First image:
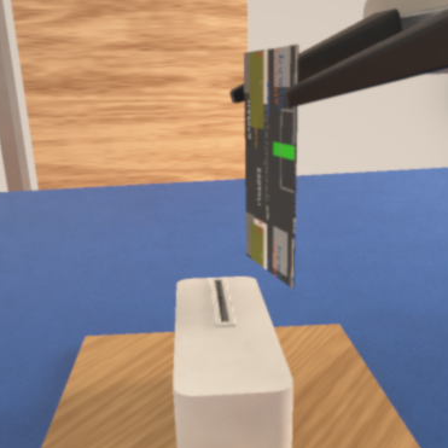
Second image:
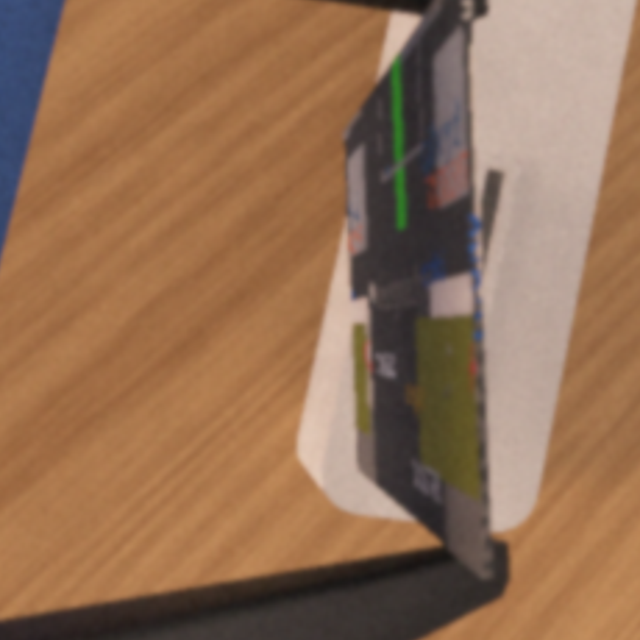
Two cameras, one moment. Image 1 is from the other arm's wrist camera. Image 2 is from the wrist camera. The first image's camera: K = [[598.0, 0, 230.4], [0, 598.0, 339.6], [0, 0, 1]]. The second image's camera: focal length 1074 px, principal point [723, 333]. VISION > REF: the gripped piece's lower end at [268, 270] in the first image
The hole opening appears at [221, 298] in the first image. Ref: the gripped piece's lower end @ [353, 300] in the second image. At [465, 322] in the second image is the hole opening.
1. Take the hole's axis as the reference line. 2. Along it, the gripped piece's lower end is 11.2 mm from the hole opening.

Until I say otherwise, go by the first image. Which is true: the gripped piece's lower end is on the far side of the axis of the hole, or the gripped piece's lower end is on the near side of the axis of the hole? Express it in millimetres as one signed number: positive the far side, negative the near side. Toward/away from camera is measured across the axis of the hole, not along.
+2.7
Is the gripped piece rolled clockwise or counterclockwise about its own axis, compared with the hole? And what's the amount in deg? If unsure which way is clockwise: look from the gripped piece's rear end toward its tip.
counterclockwise, 14°
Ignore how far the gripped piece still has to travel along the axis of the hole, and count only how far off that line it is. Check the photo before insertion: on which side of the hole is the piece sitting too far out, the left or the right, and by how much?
The right, 20.3 mm
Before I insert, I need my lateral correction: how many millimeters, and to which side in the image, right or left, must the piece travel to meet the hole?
20.3 mm, left
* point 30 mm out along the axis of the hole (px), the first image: [219, 229]
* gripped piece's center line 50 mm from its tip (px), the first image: [268, 149]
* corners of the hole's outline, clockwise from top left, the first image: [214, 279], [221, 278], [229, 321], [221, 321]
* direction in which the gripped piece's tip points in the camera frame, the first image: [0.02, 0.92, 0.39]
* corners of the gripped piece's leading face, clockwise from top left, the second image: [343, 140], [349, 140], [362, 460], [356, 461]
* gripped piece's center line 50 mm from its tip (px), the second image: [406, 288]
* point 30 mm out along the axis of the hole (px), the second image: [508, 320]
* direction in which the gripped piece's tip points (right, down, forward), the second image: [-0.44, 0.00, 0.90]
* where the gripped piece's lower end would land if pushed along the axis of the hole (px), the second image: [344, 302]
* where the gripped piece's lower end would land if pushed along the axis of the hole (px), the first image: [268, 295]
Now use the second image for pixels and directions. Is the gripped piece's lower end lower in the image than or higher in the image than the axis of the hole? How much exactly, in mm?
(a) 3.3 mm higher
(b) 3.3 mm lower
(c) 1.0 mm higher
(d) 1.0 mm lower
a
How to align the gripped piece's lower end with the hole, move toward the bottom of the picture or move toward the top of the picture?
down
